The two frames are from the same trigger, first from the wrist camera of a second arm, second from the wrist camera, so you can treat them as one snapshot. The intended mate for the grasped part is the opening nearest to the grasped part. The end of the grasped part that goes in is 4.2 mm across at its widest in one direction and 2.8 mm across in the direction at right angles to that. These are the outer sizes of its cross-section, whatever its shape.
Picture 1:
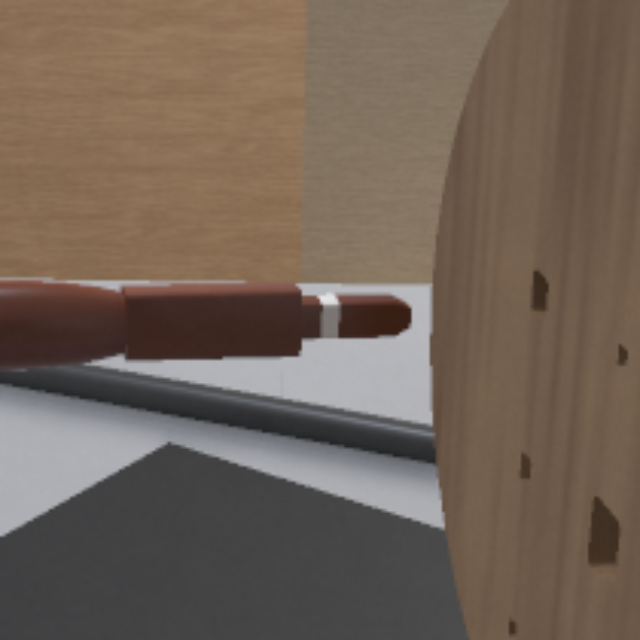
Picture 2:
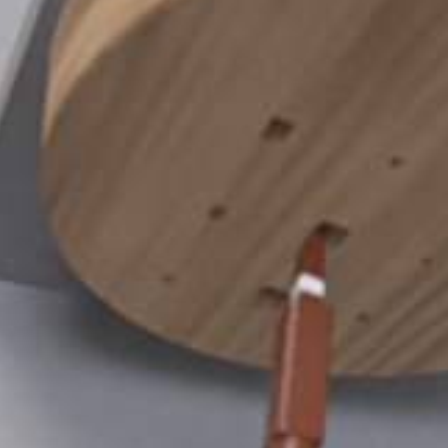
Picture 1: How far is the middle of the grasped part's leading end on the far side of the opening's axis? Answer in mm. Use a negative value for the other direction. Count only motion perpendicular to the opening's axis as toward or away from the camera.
-4
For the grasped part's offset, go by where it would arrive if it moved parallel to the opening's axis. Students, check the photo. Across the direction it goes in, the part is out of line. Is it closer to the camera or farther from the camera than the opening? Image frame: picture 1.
Closer
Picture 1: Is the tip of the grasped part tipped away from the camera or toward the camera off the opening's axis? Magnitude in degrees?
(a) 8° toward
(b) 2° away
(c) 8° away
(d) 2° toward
a
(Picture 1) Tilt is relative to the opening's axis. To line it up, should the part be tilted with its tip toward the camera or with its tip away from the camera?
Tilt it 8° with its tip away from the camera.
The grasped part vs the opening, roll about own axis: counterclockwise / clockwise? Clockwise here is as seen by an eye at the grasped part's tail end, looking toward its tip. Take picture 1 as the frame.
counterclockwise
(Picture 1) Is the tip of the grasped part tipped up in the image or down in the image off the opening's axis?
down
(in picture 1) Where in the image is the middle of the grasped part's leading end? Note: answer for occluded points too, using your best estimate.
[408, 316]
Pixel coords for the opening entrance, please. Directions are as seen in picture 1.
[539, 294]
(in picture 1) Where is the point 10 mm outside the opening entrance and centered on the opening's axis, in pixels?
[451, 306]
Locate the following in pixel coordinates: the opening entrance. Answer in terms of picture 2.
[277, 130]
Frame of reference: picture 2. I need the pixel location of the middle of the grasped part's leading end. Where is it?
[312, 239]
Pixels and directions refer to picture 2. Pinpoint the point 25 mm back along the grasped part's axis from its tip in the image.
[295, 419]
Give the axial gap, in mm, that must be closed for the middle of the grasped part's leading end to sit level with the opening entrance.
16 mm
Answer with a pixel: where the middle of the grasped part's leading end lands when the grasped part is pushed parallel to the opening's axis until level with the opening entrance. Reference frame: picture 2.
[305, 133]
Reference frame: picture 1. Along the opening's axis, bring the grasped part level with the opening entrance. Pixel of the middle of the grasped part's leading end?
[556, 297]
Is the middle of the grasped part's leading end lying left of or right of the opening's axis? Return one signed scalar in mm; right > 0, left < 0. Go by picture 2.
4
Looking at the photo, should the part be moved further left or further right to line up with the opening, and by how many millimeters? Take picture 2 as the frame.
Further left, 4 mm
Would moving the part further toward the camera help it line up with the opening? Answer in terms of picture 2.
Yes
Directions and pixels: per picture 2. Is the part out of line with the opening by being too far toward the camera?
No
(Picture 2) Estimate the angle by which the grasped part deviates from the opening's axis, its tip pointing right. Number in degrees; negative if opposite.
7
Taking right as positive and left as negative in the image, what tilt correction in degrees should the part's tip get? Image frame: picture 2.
-7°
